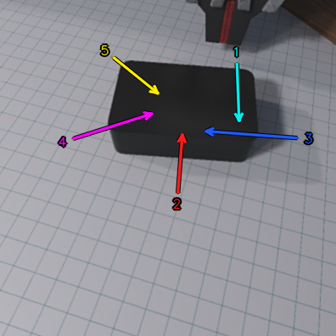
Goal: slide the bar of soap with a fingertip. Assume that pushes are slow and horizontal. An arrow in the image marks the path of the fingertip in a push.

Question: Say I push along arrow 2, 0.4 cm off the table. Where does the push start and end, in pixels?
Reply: From (177, 192) to (182, 134)

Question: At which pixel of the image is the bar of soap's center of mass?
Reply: (184, 110)

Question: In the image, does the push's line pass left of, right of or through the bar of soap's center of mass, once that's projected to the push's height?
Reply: Through it

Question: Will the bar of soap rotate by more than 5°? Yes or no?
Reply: No
